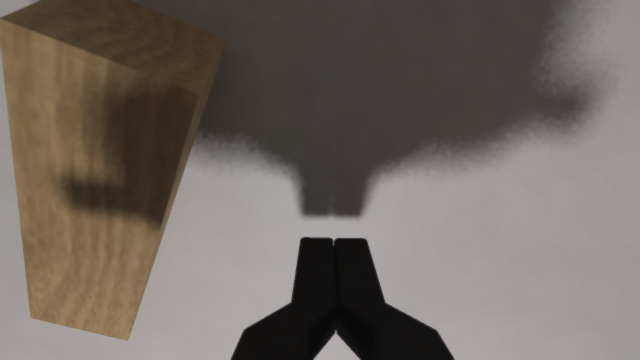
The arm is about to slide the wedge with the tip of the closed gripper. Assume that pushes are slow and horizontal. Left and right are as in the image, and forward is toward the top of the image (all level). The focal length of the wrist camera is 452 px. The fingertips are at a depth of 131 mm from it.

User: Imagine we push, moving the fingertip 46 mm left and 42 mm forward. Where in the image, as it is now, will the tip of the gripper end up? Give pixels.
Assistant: (139, 125)

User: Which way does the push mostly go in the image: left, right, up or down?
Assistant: left

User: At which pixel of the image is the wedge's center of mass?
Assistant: (108, 179)

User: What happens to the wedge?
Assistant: It slides, and turns counterclockwise by about 20° (seen from above).
